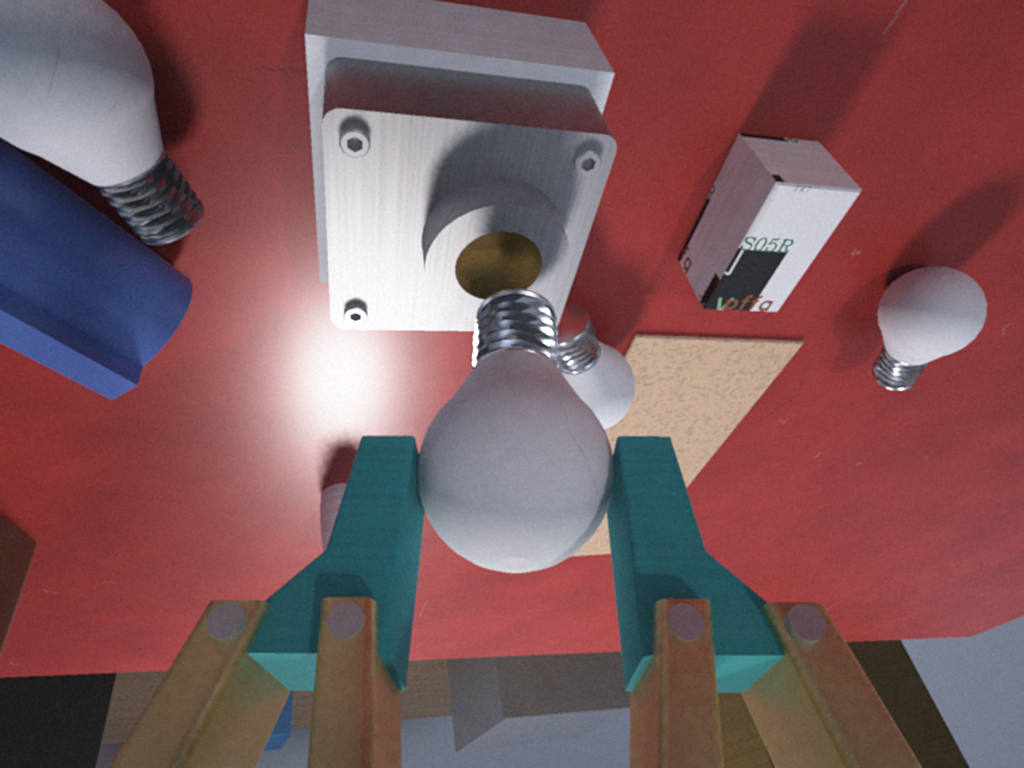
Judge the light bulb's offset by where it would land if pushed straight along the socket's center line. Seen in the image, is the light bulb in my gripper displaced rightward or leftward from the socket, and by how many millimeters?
Rightward, 1 mm
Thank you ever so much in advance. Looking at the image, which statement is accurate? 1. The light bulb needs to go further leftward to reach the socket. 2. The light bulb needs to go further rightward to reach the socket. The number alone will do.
1
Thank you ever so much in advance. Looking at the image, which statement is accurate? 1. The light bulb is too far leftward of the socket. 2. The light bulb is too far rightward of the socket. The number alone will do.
2
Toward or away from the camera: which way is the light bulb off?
Away from the camera
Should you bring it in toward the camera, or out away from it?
In toward the camera
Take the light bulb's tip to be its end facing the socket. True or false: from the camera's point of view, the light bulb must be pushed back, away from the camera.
False
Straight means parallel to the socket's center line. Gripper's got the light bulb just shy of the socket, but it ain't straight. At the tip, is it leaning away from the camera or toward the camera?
Away
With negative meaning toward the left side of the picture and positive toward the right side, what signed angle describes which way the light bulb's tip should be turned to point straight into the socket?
-9°
